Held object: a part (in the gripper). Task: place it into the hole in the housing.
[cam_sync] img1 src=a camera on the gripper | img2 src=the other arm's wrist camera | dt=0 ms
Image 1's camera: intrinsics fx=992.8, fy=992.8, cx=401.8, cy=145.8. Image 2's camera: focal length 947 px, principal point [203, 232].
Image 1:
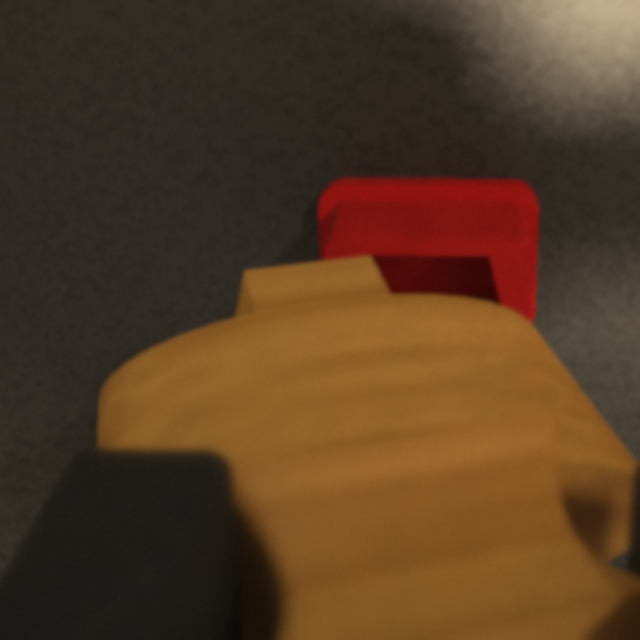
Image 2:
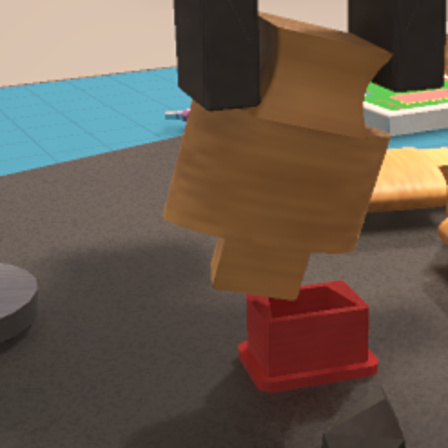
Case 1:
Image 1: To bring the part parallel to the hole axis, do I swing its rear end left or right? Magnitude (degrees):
left, 17 degrees
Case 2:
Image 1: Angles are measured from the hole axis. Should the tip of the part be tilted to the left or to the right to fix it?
The tip should be tilted to the right.
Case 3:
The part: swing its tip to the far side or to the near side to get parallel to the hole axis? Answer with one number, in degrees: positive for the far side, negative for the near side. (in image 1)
1
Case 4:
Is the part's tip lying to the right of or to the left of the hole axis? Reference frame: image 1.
left
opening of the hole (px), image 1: [427, 306]
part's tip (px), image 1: [309, 310]
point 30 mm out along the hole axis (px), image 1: [425, 474]
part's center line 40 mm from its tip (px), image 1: [412, 600]
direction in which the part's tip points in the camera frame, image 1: [-0.26, -0.33, 0.91]
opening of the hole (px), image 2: [306, 300]
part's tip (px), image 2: [246, 283]
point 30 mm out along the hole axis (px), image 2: [305, 160]
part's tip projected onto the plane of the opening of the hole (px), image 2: [246, 305]
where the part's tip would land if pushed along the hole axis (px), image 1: [314, 290]
